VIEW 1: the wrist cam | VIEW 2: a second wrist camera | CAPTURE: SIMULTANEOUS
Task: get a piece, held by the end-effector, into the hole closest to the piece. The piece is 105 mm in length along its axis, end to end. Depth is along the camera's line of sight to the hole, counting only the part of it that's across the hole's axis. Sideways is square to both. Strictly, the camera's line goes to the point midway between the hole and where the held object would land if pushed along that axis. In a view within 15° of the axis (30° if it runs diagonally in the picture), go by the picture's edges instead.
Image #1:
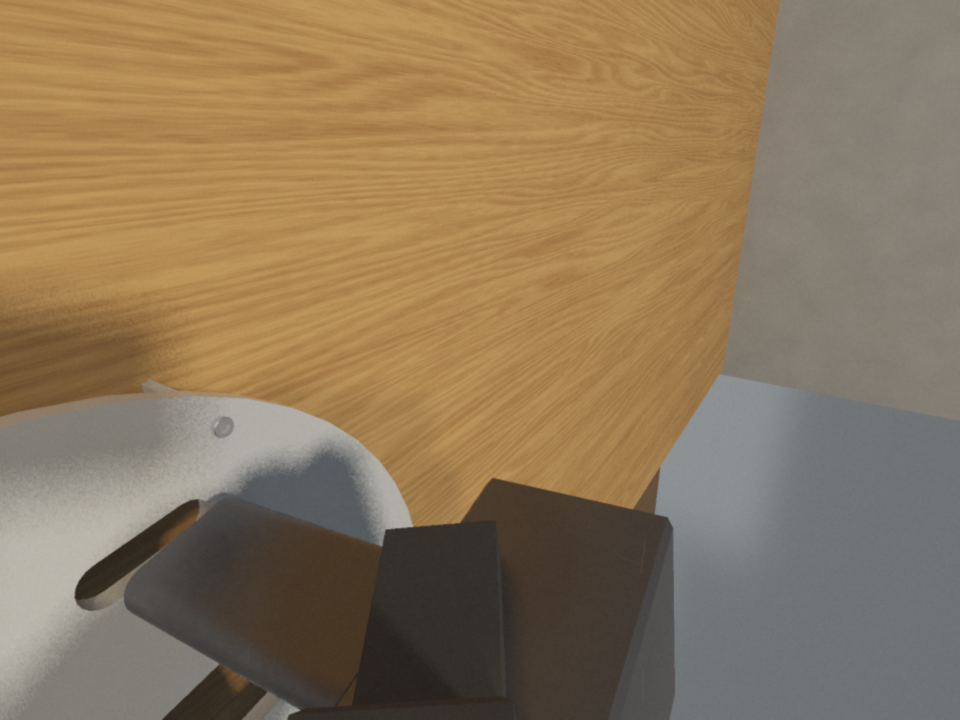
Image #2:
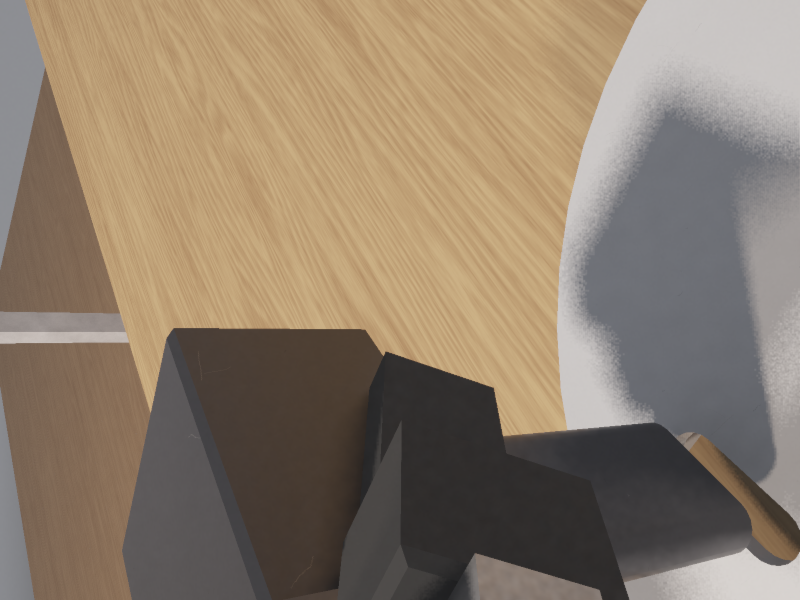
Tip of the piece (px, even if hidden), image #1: (187, 550)
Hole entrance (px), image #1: (149, 551)
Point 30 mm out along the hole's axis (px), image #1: (224, 606)
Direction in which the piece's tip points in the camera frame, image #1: [-0.87, -0.09, 0.49]
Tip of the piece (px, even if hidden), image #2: (691, 484)
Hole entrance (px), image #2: (730, 495)
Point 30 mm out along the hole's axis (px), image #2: (646, 518)
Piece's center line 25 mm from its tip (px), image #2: (605, 498)
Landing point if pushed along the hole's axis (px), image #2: (712, 479)
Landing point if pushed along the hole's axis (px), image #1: (168, 537)
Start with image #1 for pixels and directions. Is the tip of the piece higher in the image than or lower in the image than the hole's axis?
Higher
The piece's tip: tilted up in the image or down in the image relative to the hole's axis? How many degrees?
6° down
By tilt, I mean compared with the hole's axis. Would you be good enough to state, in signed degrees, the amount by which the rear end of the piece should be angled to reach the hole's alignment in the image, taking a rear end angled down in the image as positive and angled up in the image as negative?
+6°
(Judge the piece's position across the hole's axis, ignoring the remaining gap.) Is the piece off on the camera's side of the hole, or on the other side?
the other side
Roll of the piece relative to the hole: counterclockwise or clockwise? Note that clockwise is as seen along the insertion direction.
Counterclockwise
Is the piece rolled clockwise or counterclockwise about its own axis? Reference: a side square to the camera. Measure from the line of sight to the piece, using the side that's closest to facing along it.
Clockwise
